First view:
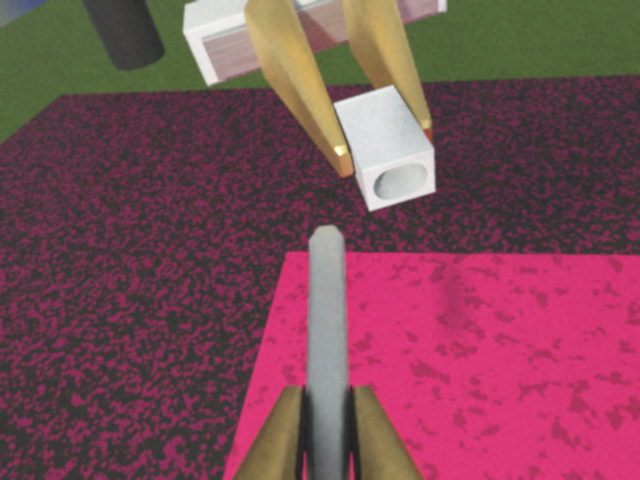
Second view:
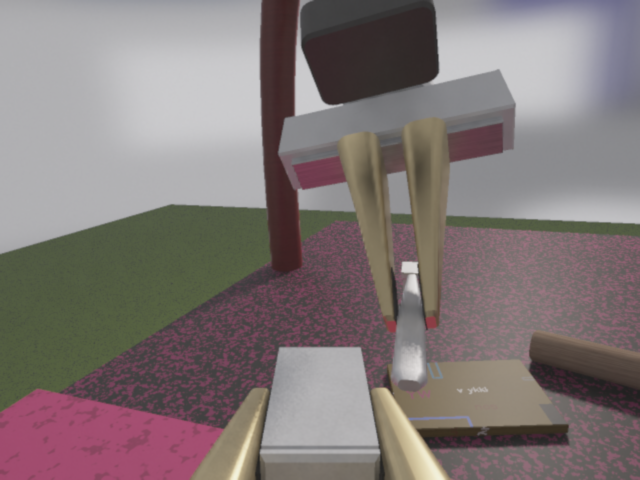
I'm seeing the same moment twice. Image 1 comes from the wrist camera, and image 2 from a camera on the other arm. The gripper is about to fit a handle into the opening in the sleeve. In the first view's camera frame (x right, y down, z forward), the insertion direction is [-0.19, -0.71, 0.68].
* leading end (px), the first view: (326, 229)
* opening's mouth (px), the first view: (400, 182)
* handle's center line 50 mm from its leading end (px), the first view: (327, 401)
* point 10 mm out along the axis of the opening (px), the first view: (411, 204)
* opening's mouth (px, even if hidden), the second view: (319, 374)
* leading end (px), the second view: (409, 385)
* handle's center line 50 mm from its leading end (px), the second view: (410, 320)
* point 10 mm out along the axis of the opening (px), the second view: (319, 355)
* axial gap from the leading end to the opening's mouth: 4.1 mm
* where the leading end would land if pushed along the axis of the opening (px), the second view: (412, 394)
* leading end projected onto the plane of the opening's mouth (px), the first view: (324, 219)
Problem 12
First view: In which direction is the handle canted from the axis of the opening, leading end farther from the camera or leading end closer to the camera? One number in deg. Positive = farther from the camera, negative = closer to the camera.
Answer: -3
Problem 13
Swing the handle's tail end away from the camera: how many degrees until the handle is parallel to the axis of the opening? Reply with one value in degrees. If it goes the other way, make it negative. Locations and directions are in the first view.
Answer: -3
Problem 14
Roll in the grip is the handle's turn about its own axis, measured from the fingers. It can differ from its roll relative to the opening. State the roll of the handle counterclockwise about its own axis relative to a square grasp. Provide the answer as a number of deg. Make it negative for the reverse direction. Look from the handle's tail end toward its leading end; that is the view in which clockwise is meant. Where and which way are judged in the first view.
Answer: 11
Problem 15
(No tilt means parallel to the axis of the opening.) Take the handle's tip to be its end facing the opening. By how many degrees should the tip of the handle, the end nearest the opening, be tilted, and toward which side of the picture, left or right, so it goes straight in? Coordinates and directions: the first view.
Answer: 12° to the left
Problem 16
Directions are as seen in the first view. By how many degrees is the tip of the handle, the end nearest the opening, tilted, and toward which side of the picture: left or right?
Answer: 12° to the right
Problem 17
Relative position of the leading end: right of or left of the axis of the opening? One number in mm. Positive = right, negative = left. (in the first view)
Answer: -25.0
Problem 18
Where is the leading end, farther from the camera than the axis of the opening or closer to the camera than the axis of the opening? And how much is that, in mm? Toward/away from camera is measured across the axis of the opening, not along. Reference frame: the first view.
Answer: farther, 3.0 mm
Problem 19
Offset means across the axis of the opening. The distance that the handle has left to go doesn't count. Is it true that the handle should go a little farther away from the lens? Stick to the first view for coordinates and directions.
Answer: No
